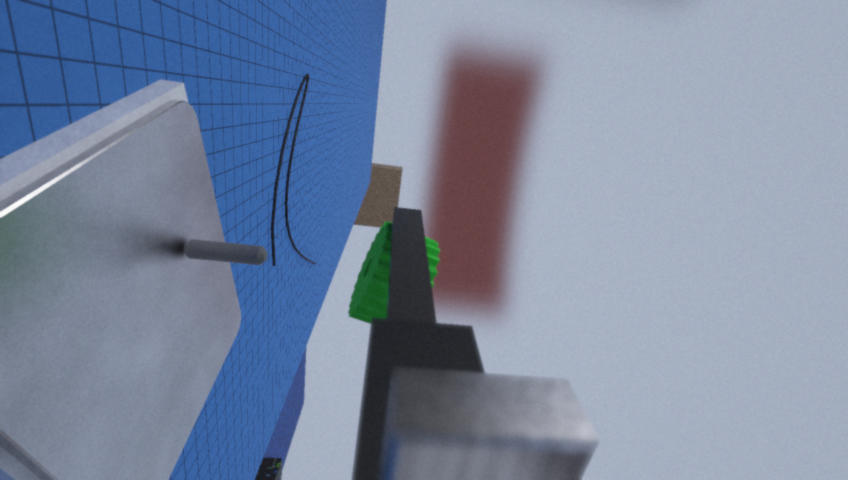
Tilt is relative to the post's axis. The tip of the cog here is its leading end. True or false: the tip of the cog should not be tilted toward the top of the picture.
True
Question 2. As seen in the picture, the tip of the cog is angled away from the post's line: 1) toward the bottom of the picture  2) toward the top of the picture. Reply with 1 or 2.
2
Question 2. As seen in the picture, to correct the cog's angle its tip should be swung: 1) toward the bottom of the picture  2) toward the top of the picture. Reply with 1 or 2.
1
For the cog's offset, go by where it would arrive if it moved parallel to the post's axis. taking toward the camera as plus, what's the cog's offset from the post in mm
+2.8 mm
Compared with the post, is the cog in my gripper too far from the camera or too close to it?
It's too close to the camera.
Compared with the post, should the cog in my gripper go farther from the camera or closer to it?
It should go farther from the camera.
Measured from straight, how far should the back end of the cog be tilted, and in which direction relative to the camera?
11°, toward the camera
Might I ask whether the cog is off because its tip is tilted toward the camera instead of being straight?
Yes
